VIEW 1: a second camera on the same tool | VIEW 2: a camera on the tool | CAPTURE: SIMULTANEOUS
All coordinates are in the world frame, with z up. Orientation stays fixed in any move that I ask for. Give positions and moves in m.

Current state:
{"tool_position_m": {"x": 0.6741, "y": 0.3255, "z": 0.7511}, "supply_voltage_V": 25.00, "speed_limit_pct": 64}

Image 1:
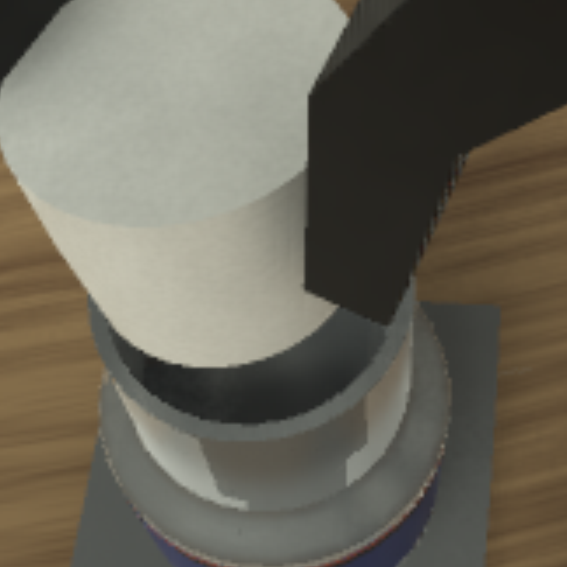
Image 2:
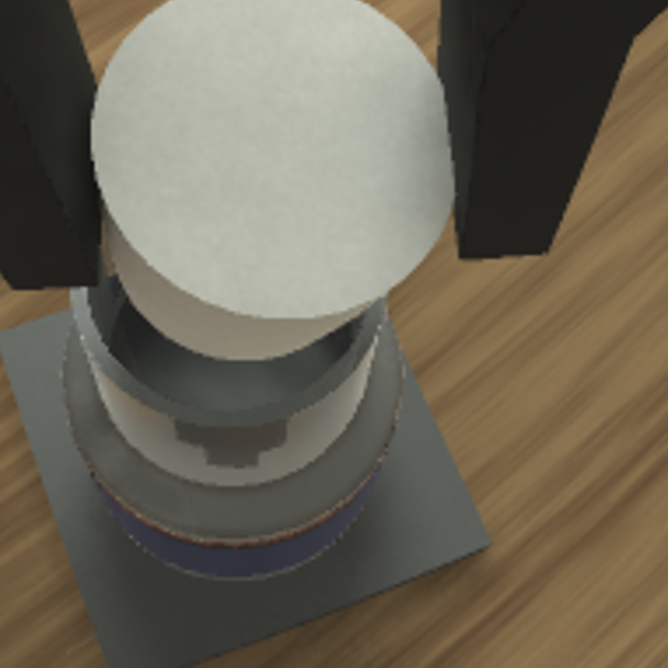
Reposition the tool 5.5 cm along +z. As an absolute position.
{"x": 0.6741, "y": 0.3255, "z": 0.8061}
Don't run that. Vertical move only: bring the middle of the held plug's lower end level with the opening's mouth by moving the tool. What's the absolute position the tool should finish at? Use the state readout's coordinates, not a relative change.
{"x": 0.6741, "y": 0.3255, "z": 0.7433}
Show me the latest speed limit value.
64%
